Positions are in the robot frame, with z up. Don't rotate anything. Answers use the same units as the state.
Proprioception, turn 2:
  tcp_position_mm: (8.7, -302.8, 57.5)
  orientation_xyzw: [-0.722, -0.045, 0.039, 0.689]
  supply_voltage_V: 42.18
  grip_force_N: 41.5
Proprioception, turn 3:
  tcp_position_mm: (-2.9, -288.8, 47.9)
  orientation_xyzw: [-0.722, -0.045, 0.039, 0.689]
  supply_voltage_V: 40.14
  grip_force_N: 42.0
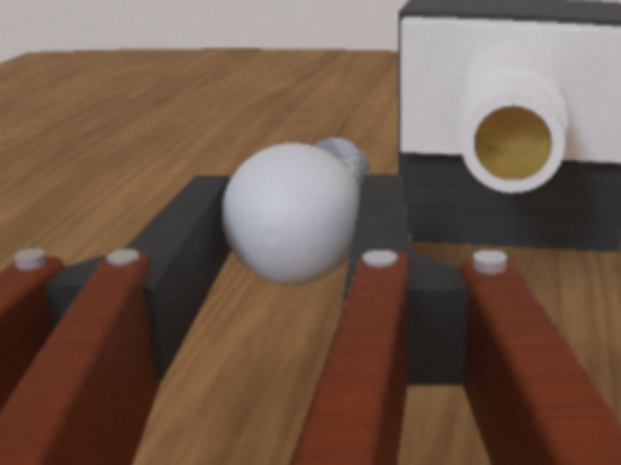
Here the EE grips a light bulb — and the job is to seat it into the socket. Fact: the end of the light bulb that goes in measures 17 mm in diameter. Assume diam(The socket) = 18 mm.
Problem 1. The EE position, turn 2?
(8.7, -302.8, 57.5)
